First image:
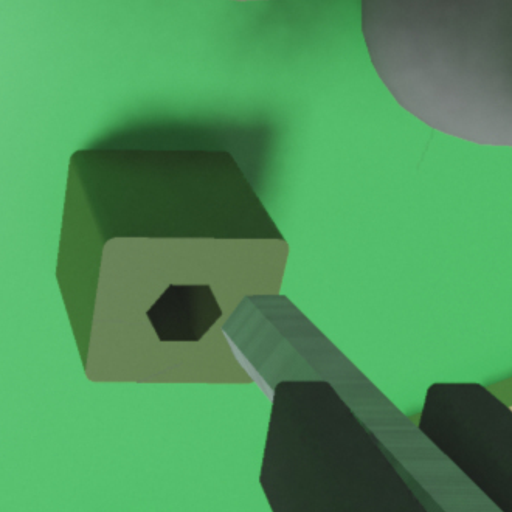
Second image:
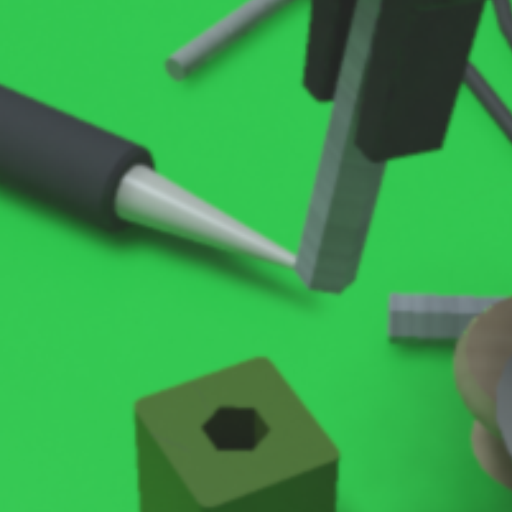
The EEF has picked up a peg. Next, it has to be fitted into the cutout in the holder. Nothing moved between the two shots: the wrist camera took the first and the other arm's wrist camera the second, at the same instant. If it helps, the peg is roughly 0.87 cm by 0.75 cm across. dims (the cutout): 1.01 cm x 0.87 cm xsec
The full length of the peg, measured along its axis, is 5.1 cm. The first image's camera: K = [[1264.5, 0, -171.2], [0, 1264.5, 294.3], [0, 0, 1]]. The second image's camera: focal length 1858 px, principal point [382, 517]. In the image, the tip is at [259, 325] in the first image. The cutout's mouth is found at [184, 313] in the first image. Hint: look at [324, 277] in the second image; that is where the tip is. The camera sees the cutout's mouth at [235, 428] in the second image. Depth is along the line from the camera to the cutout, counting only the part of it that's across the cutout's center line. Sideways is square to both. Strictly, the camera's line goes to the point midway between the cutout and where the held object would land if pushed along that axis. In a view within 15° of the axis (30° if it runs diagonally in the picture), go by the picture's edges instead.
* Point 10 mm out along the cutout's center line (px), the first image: [203, 356]
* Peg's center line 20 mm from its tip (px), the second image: [354, 156]
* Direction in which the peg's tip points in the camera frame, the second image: [-0.22, 0.68, 0.70]
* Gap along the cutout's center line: 23.7 mm
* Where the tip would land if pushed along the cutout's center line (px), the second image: [318, 400]
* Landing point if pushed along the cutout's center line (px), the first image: [203, 223]

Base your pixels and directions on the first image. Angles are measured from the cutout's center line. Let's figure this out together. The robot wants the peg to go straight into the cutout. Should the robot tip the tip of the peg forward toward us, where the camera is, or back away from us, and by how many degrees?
Forward toward us, 7 degrees.

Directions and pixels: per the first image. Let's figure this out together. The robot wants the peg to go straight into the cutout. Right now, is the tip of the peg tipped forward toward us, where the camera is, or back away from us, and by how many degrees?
Back away from us, 7 degrees.

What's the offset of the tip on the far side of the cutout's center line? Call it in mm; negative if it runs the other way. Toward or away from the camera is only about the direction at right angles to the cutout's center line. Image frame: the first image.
-11.3

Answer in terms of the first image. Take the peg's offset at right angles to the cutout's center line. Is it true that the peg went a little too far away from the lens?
No

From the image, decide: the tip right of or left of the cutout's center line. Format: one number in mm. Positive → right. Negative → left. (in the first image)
7.1

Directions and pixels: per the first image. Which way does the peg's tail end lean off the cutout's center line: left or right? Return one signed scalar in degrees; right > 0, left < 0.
7
